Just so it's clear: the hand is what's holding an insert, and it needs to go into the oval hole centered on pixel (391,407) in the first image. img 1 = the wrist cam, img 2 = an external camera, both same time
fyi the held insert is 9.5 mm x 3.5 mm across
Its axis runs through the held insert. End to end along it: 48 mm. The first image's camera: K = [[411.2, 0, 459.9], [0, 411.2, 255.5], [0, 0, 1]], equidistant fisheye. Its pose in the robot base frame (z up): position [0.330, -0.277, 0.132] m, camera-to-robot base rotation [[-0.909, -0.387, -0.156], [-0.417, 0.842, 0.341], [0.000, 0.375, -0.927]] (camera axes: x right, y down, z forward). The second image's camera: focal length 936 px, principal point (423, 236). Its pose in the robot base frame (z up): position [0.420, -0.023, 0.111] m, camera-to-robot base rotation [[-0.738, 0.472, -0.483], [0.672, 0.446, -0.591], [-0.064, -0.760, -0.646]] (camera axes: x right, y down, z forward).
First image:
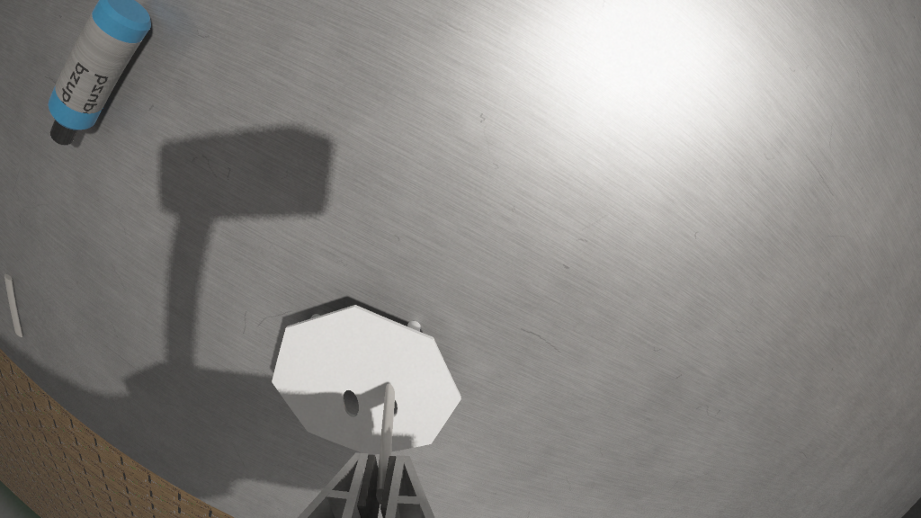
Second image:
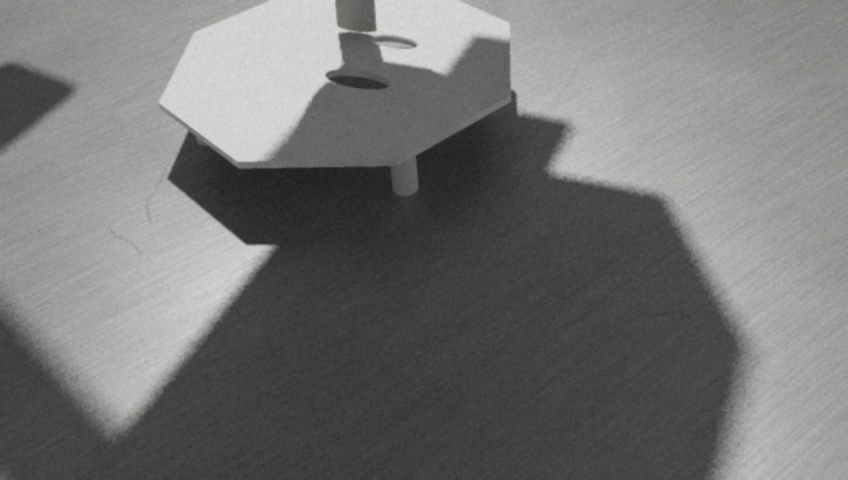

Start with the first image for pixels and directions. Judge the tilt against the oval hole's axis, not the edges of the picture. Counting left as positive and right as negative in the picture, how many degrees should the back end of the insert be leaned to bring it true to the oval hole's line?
5°
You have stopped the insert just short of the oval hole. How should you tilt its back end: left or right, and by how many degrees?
Left, 5°
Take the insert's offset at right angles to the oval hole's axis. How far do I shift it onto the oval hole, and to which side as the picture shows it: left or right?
1.6 mm to the right
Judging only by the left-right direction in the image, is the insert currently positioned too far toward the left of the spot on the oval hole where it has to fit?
Yes
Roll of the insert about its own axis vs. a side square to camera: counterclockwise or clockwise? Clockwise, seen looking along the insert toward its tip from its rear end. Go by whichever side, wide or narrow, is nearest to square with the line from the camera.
Counterclockwise
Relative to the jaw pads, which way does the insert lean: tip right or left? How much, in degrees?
Left, 5 degrees
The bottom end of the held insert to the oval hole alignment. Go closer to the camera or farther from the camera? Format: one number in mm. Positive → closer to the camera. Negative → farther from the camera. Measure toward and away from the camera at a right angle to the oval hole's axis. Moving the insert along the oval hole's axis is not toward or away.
-9.0
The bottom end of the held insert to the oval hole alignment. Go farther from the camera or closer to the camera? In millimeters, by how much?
Farther, 9.0 mm
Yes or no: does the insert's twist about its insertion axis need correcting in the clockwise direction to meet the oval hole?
Yes
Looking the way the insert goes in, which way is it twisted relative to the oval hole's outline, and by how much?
Counterclockwise, 3°
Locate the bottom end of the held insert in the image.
(390, 393)
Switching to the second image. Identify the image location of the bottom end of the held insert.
(356, 27)
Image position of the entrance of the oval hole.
(394, 41)
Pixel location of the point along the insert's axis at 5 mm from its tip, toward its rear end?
(355, 5)
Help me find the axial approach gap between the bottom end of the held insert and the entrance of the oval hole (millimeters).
1.6 mm
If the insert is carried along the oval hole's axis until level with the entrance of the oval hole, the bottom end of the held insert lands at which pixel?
(357, 34)
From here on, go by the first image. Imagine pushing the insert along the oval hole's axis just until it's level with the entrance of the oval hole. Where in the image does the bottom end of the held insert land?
(390, 390)
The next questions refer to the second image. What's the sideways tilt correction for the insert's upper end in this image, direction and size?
Left, 2°
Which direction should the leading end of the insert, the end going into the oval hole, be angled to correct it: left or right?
right
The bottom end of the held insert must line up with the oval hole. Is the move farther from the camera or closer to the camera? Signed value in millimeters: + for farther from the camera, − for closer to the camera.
-4.9
